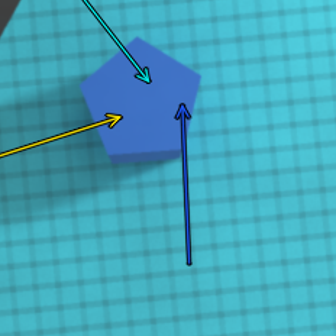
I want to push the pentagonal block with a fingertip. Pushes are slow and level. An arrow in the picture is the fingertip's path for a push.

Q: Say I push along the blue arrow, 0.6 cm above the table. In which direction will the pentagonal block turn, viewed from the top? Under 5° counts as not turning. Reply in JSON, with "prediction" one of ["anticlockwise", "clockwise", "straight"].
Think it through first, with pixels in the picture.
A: The push goes from (189, 263) to (182, 105).
In the picture, it goes mostly up.
The center of mass is at (142, 108). Projected to the push's height, it's at (142, 113).
The push's line passes right of the center of mass.
Pushing up, right of the center of mass, turns it counterclockwise.
Answer: {"prediction": "anticlockwise"}
